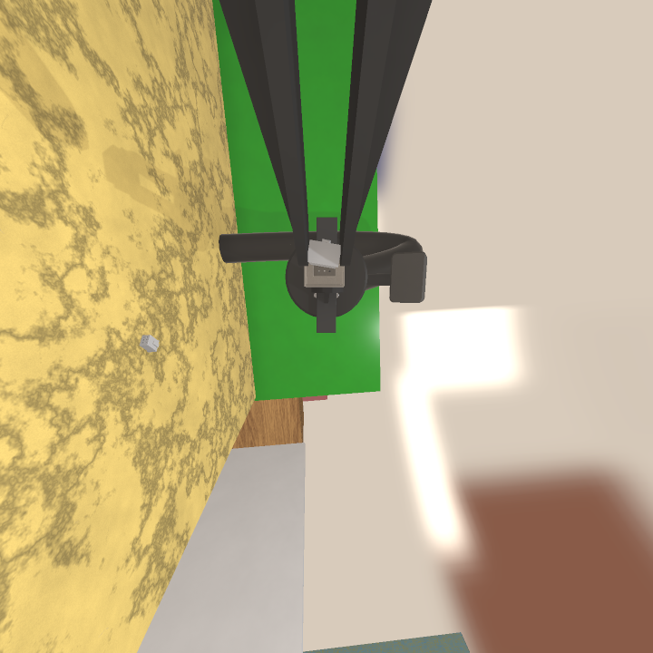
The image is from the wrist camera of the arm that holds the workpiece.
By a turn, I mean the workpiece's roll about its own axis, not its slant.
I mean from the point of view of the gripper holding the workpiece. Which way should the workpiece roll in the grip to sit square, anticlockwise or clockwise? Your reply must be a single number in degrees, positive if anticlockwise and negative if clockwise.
+9
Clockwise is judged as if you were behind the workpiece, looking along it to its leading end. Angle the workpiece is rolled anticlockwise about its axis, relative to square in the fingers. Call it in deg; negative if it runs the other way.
-9
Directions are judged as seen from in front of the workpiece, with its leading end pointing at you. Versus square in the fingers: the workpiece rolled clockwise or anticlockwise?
Anticlockwise
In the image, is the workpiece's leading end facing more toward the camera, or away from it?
Away
